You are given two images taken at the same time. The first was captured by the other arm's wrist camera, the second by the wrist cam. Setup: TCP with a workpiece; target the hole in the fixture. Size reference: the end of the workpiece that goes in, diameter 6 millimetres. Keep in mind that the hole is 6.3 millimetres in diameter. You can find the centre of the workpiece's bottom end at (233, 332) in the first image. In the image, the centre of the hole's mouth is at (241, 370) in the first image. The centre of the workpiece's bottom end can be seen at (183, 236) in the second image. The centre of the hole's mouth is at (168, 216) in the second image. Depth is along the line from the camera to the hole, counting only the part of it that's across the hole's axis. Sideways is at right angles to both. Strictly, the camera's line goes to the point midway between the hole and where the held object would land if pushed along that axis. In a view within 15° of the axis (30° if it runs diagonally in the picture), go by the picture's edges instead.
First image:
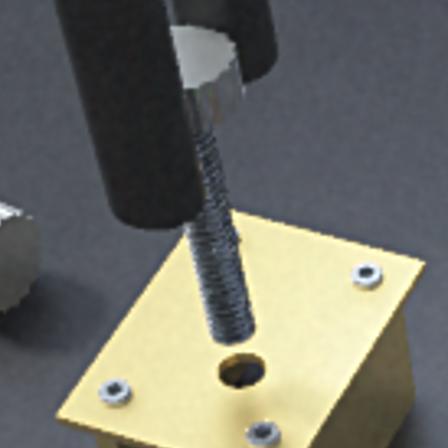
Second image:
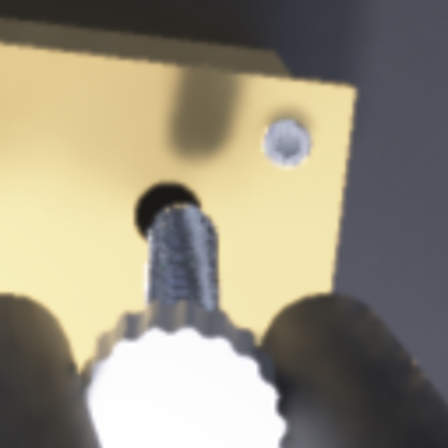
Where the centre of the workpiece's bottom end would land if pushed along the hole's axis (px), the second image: (174, 212)
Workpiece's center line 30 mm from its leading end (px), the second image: (180, 385)
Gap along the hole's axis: 7.1 mm
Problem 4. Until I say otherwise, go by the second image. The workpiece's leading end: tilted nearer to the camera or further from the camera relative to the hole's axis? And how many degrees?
Nearer, 1°
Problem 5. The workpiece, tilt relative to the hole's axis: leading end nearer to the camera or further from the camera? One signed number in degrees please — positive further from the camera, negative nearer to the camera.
-1
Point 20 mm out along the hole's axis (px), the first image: (214, 249)
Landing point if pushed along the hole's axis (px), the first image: (242, 373)
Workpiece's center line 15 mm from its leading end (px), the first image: (209, 228)
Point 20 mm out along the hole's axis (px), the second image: (195, 288)
